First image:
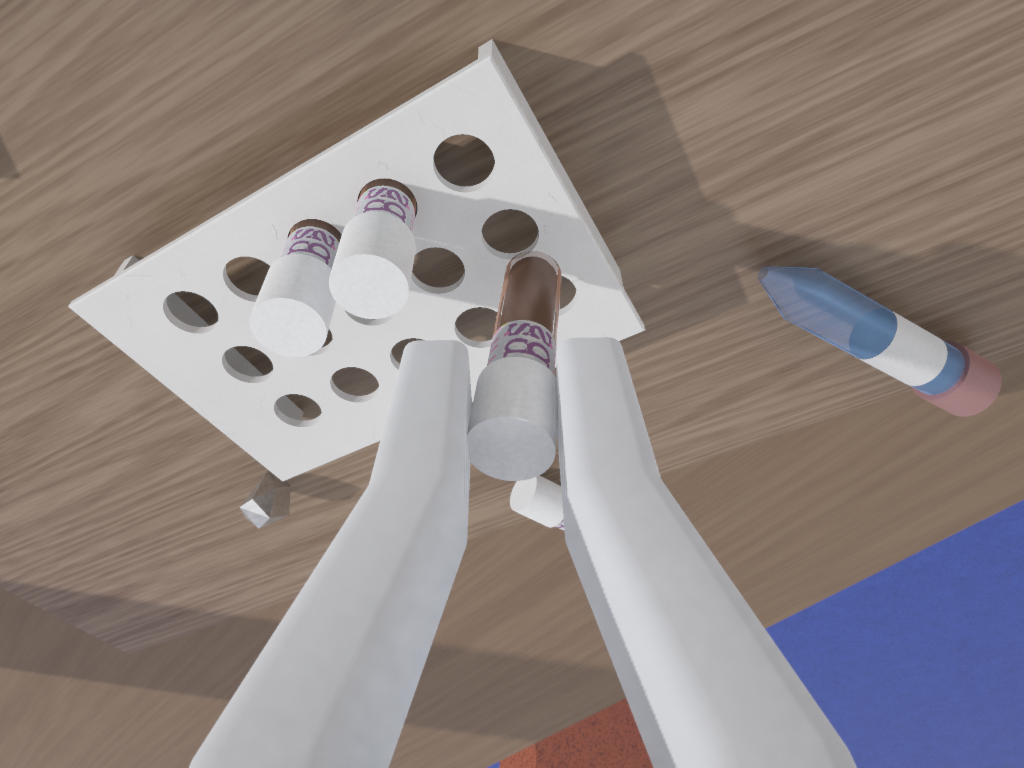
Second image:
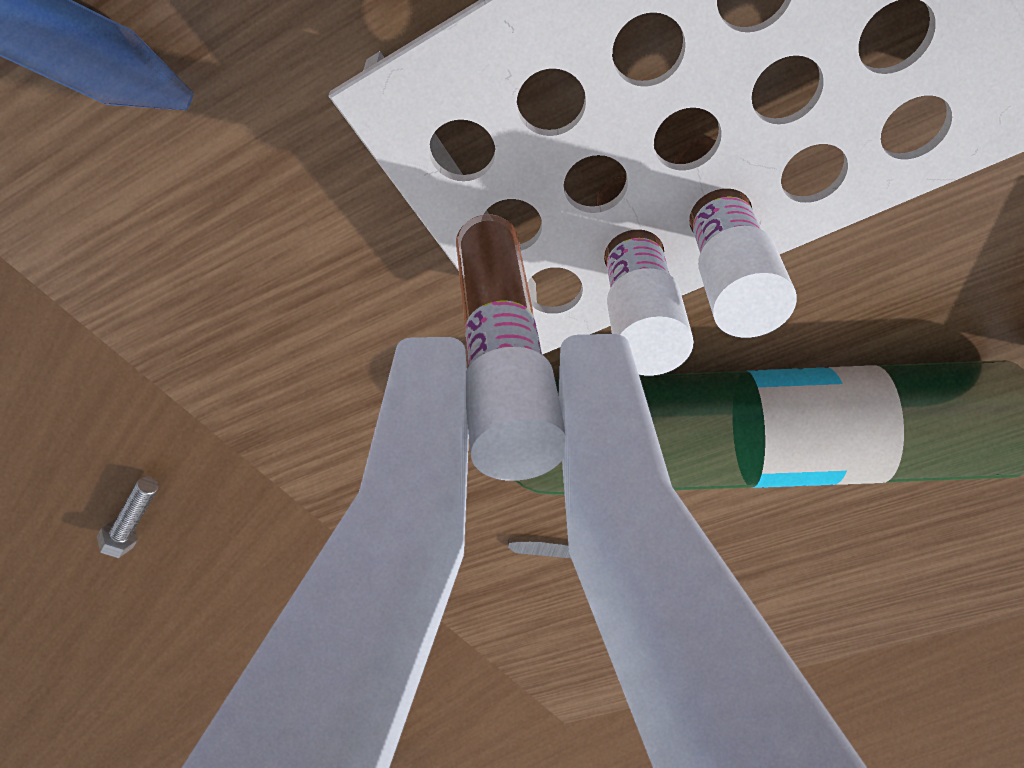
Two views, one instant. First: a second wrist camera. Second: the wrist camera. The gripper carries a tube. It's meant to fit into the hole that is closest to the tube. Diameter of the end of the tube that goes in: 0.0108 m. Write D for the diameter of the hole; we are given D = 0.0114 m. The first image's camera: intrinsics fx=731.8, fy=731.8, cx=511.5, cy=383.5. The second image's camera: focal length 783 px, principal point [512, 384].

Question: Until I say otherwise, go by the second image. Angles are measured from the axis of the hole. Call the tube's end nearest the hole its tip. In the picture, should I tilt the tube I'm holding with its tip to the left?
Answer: No
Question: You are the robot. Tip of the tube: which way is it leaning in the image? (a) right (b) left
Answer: b
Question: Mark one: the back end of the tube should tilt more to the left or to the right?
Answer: left
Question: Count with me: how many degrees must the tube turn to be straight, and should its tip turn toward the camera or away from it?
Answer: 3 degrees, away from the camera.
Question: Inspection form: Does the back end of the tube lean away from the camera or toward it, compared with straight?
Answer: The back end leans 3° away from the camera.
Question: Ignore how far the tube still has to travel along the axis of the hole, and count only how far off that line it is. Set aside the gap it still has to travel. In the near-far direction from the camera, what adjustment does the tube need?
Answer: Move it farther from the camera.
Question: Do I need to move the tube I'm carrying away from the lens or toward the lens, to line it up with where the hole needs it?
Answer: I need to move it away from the lens.
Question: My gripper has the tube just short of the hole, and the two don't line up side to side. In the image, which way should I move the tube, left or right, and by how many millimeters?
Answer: Right, 4.5 mm
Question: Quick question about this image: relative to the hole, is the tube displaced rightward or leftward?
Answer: It's displaced leftward.
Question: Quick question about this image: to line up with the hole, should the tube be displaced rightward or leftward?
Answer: It should be displaced rightward.
